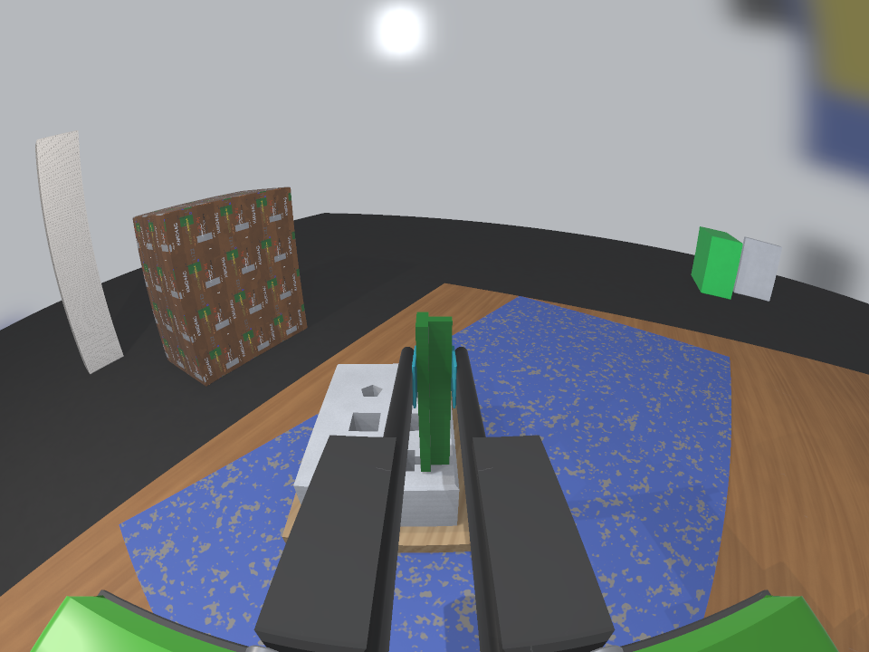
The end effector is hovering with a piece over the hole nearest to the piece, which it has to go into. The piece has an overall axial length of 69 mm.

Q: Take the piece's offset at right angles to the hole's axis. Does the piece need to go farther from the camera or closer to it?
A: Farther from the camera, by 3 mm.
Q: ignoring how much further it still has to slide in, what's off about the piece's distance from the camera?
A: it's too close
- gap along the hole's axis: 2 mm
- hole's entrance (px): (417, 460)
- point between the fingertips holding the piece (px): (434, 365)
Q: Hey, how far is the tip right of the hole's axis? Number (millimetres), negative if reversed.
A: 8
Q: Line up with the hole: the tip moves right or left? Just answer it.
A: left
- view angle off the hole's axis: 44°
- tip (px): (435, 461)
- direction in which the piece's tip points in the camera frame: [0.01, 0.90, 0.43]
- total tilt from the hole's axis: 0°
